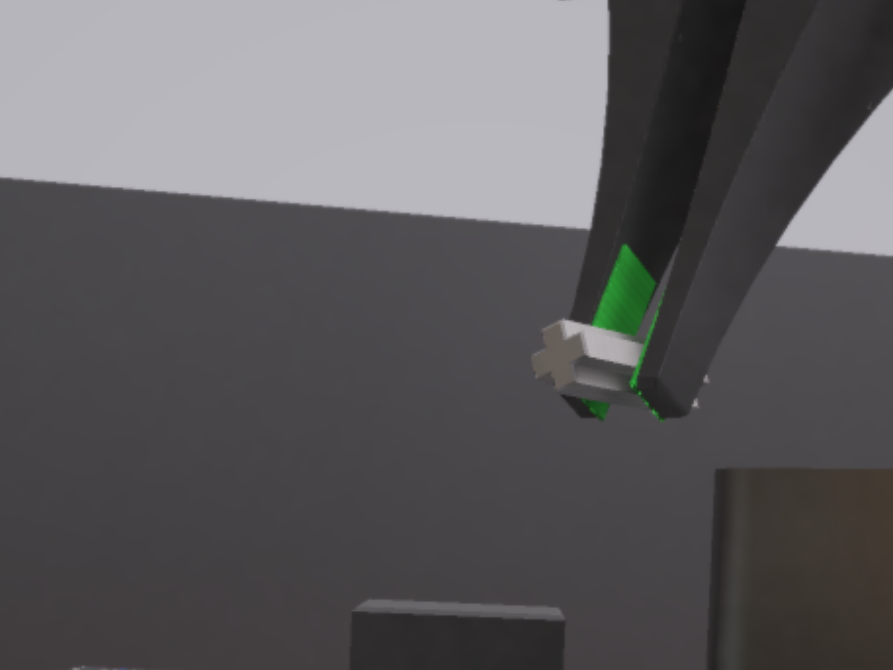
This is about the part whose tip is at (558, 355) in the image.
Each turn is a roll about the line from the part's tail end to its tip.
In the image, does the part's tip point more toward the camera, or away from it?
Toward
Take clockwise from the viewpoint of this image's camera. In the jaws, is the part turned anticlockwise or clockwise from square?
Anticlockwise
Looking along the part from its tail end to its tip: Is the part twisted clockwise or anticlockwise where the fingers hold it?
Clockwise
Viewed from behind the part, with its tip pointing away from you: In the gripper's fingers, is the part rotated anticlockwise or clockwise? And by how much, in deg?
21.2° clockwise
